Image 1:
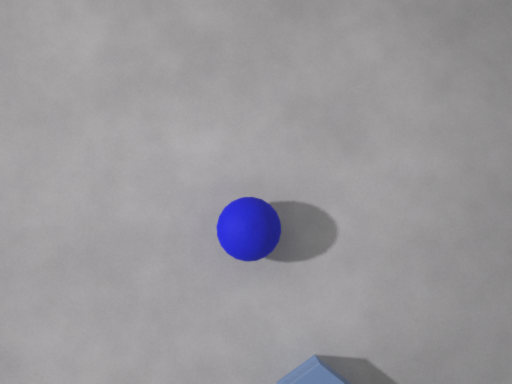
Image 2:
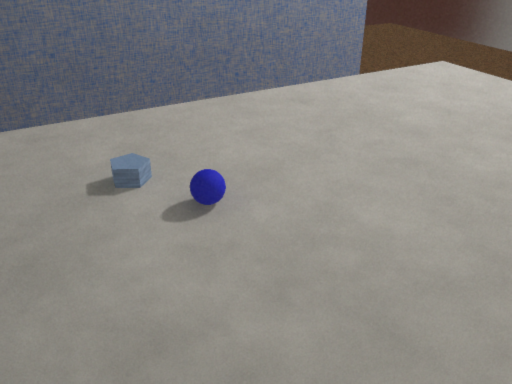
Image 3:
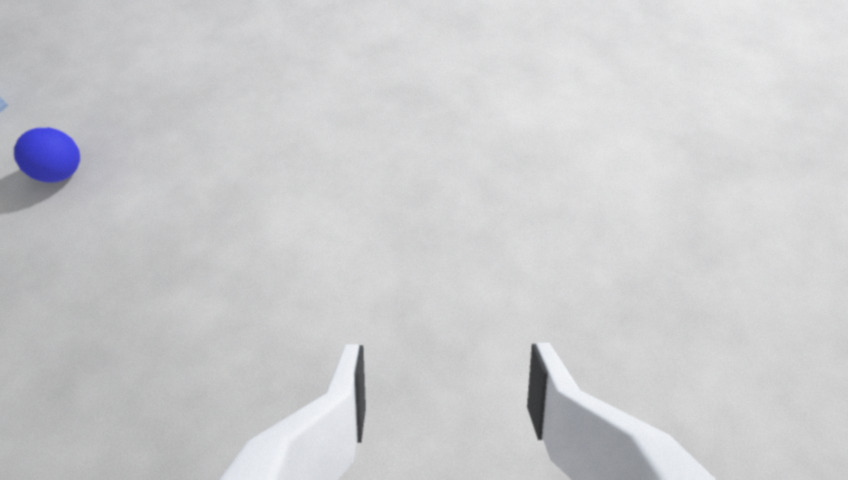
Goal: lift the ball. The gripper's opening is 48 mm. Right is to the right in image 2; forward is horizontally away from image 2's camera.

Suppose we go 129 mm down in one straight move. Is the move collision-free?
No
